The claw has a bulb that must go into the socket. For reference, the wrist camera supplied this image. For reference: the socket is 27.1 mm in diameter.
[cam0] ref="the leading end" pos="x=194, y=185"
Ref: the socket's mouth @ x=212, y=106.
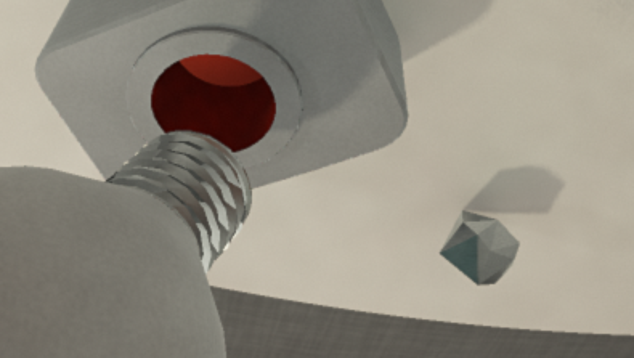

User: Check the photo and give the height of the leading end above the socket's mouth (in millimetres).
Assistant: 19
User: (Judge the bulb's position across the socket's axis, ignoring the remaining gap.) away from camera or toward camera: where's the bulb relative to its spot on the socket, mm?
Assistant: away from camera, 6 mm
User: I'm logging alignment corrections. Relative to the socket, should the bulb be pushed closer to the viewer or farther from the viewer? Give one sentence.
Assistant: It should be pushed closer to the viewer.
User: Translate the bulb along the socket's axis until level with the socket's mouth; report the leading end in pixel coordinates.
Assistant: x=208, y=128
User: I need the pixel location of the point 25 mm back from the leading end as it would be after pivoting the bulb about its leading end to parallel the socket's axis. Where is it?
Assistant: x=171, y=279
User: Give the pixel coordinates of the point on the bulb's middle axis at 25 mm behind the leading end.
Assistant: x=135, y=248
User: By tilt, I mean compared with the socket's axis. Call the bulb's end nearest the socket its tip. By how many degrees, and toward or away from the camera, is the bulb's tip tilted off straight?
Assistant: 10 degrees, away from the camera.
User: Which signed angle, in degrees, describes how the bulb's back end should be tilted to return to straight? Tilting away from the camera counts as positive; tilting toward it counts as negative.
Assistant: +10°
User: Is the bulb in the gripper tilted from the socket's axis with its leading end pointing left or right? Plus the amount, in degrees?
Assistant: 17° right
